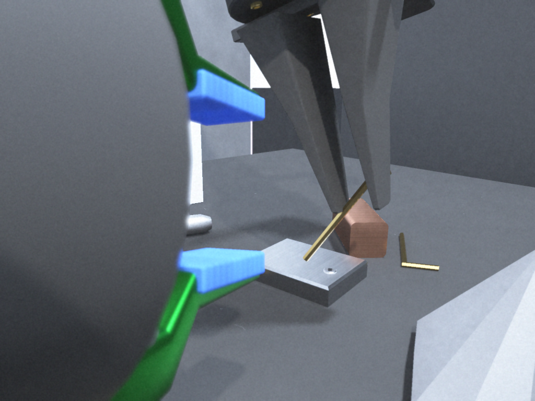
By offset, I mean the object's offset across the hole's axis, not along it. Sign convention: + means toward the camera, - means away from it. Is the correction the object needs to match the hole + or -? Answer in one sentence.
The correction is -.

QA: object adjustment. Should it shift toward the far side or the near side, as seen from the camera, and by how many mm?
Far side, 14.0 mm

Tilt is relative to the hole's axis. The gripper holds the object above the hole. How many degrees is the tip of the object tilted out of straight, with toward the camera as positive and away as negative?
-12°

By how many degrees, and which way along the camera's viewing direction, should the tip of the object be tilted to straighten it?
12° toward the camera

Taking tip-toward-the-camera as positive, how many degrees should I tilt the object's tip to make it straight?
12 degrees

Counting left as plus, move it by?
-13.3 mm

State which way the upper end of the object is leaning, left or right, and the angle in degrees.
Right, 32 degrees

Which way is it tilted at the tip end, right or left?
left

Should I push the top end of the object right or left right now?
Left
